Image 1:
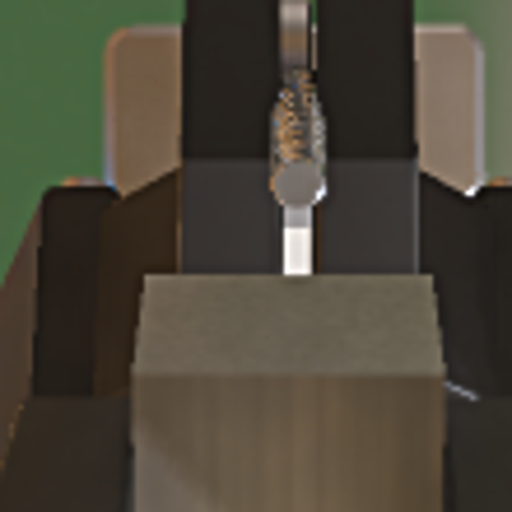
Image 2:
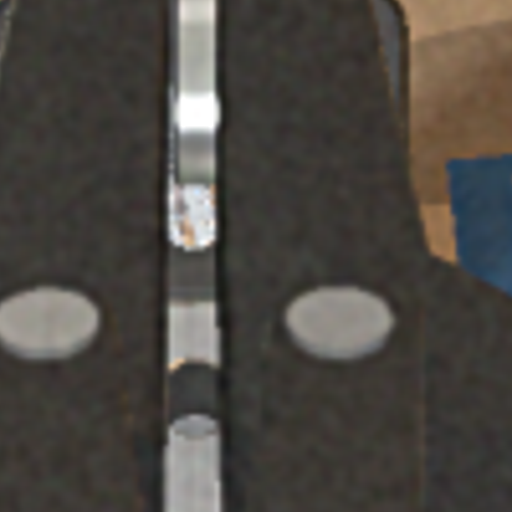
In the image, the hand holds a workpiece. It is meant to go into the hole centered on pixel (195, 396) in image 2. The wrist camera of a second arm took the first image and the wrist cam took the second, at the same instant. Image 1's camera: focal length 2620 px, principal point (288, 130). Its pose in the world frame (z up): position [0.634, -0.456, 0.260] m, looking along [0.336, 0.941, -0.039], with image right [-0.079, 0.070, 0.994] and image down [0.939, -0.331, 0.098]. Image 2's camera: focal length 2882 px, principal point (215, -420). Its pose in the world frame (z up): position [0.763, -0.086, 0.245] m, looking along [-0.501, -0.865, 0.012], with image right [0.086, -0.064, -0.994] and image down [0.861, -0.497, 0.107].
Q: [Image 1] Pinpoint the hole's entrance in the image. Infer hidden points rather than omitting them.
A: (297, 363)
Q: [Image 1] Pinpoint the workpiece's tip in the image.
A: (298, 184)
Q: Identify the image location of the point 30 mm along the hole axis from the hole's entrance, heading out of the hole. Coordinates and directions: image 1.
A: (296, 207)
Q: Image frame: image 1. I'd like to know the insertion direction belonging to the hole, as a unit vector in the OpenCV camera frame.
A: [0.00, 0.34, -0.94]
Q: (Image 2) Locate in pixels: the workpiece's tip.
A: (194, 221)
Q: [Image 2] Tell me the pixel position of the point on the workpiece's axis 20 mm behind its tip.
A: (193, 120)
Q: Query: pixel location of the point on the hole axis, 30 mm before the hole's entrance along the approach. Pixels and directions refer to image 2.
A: (195, 269)
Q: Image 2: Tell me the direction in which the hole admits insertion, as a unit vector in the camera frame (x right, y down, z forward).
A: [-0.01, 0.50, 0.86]
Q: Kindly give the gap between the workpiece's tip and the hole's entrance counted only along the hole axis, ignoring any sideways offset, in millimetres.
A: 13.7
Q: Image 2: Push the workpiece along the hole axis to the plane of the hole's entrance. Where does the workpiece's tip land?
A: (194, 281)
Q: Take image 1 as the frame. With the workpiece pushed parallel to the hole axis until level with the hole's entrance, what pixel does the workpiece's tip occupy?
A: (298, 255)
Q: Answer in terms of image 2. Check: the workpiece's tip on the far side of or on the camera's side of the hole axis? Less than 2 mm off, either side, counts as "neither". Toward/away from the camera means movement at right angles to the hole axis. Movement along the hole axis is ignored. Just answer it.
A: Far side
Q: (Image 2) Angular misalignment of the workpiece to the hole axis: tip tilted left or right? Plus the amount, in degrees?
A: 0 degrees
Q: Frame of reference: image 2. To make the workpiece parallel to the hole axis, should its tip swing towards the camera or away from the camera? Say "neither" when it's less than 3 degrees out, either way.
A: neither
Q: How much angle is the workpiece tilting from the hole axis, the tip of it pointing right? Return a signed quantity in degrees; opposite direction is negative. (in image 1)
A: 0
